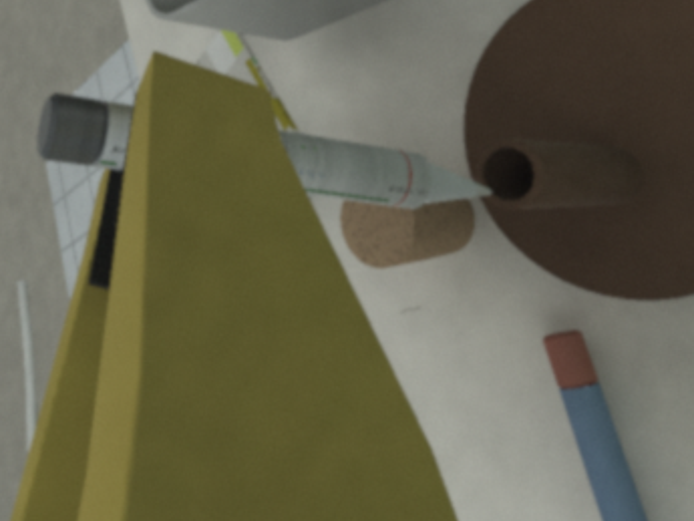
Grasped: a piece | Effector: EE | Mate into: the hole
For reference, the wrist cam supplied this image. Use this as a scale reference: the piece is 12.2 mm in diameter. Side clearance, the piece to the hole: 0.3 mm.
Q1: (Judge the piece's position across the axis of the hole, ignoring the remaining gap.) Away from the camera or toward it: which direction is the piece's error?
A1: Toward the camera.
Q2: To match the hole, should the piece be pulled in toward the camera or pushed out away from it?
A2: Pushed out
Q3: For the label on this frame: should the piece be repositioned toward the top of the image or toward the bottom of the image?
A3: Top
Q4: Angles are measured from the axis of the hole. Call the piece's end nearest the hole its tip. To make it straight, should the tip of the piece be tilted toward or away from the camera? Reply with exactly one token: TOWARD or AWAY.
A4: AWAY
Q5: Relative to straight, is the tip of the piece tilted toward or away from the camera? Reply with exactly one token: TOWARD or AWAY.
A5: TOWARD
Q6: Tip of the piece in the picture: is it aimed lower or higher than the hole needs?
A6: lower
